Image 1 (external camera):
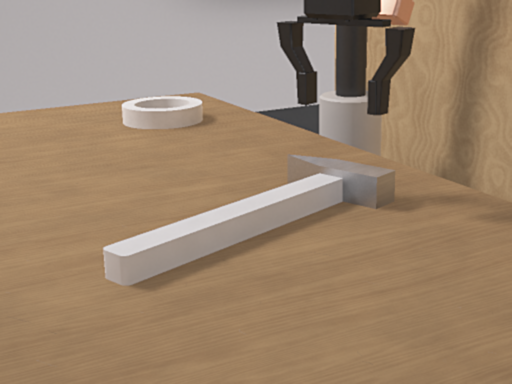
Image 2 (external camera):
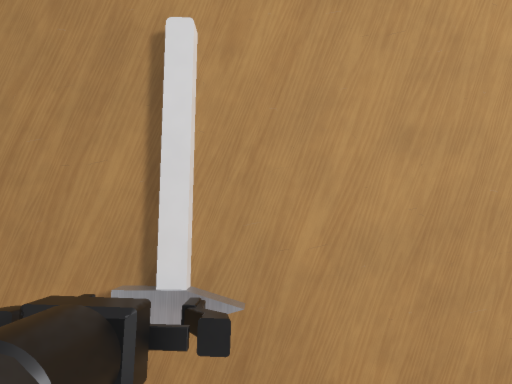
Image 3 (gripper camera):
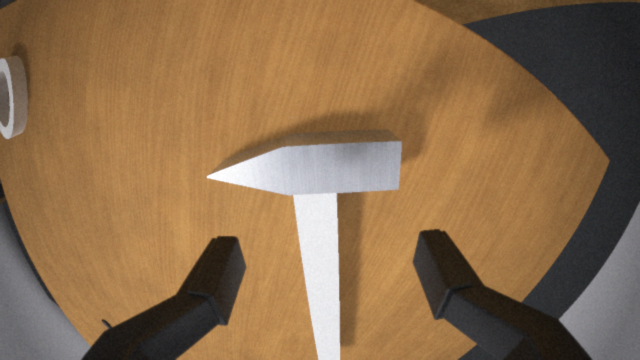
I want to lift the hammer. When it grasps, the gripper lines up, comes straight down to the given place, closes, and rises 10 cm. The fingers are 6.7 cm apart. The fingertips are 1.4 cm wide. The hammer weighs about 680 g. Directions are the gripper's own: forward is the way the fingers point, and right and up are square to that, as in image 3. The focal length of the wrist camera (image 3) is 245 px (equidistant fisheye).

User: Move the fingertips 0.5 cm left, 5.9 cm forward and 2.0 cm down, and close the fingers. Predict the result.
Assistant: The fingers miss it, and close on air.

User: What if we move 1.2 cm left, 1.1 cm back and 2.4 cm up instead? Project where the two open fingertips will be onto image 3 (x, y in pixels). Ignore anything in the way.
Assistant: (184, 215) and (402, 211)

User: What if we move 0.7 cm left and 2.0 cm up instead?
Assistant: (214, 210) and (406, 205)

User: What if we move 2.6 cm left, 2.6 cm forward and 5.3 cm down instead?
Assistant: (233, 287) and (343, 289)

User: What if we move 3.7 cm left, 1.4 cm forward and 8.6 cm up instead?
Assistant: (140, 42) and (308, 6)

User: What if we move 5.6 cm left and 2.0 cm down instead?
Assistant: (154, 273) and (278, 286)

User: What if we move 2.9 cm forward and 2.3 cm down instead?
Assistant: (266, 249) and (391, 245)

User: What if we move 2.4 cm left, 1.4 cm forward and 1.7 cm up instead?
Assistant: (192, 199) and (351, 195)
